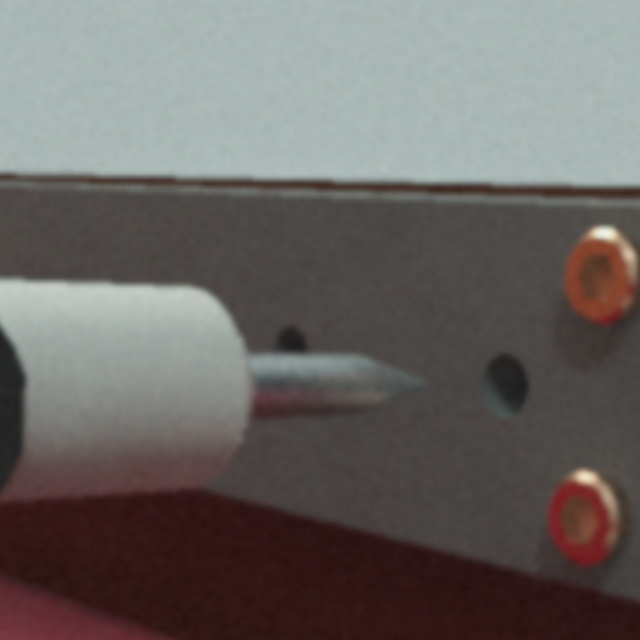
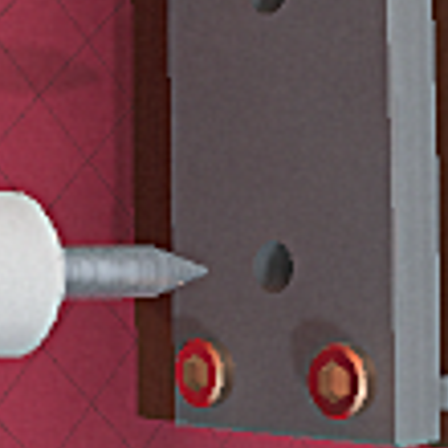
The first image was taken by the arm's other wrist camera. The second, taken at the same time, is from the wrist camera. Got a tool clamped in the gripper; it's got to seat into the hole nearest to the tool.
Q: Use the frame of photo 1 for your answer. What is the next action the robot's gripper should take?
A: It's lined up and straight, so guide it straight in.
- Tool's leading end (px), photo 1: (422, 384)
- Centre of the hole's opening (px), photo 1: (504, 385)
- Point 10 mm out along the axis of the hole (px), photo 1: (408, 387)
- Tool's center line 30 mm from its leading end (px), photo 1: (47, 390)
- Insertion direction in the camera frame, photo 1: [0.70, -0.02, 0.71]
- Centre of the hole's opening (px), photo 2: (273, 267)
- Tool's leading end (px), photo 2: (204, 270)
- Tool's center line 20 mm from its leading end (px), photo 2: (14, 274)
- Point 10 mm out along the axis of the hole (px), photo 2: (193, 268)
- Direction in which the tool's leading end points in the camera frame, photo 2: [0.70, -0.02, 0.71]
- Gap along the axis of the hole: 0.0088 m
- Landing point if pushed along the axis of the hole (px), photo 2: (274, 269)
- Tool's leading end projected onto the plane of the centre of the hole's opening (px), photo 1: (506, 383)
